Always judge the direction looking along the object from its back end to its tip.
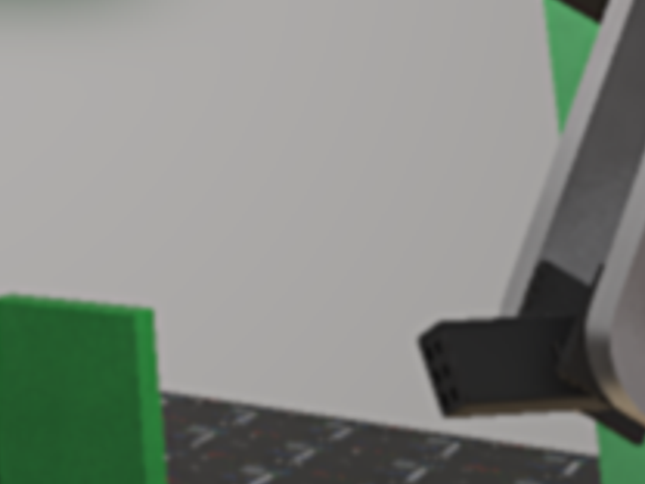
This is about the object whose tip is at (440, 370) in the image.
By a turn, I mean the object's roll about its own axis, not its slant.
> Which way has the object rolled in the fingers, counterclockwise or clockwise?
Clockwise

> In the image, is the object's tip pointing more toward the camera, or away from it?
Toward

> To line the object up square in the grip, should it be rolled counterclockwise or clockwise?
Counterclockwise
